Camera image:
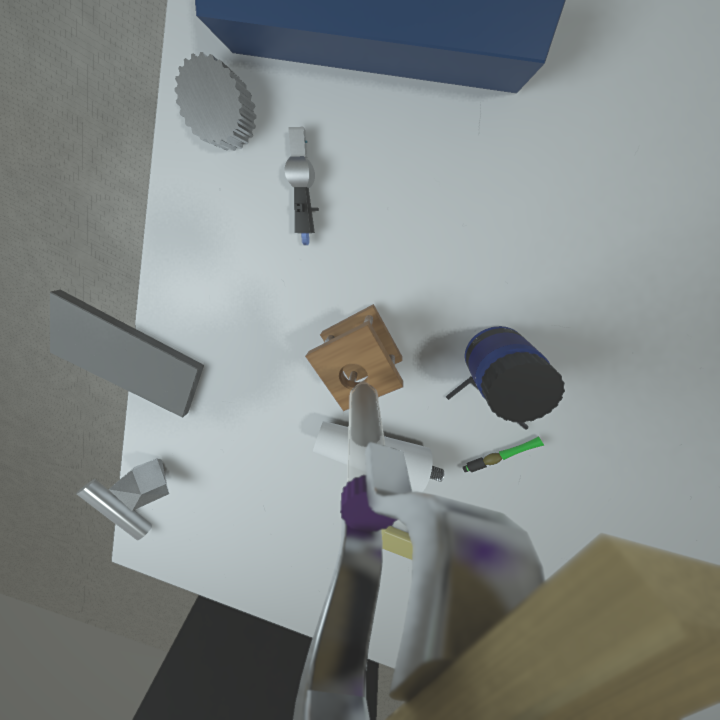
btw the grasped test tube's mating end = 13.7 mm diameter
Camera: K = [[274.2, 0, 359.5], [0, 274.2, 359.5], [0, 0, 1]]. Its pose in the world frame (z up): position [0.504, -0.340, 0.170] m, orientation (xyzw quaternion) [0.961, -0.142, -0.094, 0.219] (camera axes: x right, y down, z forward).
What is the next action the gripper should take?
Swing the grasped test tube's rear end 7 deg left and 3 deg to the far side, pivoting on its tip. Shift the grasped test tube 5 mm left and 2 mm to the far side. Then guide it straight in.
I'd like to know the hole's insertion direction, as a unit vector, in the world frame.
[0.00, 0.00, -1.00]
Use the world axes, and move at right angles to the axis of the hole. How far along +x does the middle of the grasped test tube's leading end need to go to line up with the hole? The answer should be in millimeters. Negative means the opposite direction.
-6
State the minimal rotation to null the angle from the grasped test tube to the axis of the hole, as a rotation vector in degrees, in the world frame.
[-1, -8, 0]
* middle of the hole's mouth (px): [354, 377]
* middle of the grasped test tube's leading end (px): [363, 383]
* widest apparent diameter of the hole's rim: 27 px
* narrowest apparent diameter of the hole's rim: 23 px
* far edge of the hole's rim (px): [351, 388]
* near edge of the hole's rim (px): [356, 365]
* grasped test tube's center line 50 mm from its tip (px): [367, 453]
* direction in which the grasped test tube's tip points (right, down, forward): [-0.02, -0.42, 0.91]
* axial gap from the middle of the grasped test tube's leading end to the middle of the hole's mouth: 8 mm
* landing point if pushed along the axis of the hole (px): [364, 376]
